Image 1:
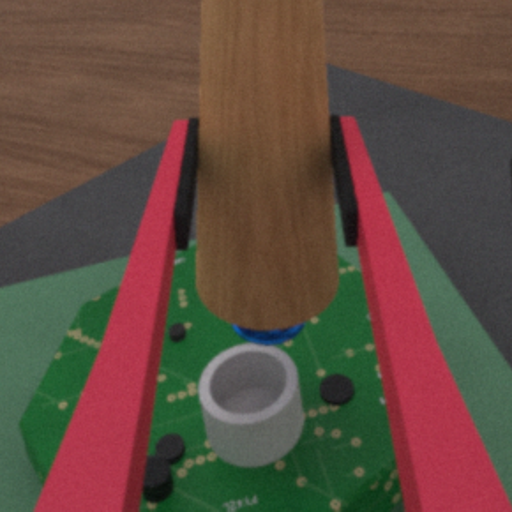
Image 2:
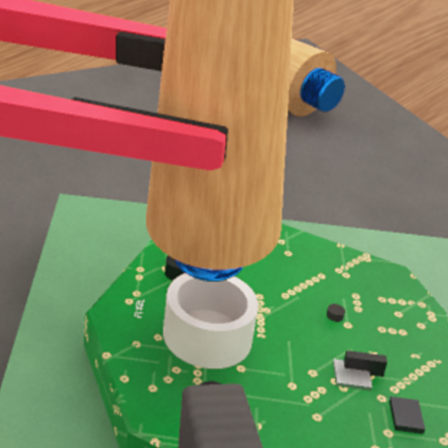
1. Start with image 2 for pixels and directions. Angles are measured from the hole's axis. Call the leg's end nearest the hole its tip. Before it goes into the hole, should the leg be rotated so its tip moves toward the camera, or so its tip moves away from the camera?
It should be rotated so its tip moves toward the camera.

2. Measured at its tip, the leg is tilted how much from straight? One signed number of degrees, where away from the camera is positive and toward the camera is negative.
+6°

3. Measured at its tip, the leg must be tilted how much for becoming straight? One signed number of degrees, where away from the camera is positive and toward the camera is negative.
-6°

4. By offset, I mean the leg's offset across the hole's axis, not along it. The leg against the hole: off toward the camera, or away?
toward the camera

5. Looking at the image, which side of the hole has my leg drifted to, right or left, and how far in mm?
Left, 1.9 mm

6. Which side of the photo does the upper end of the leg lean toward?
The left.
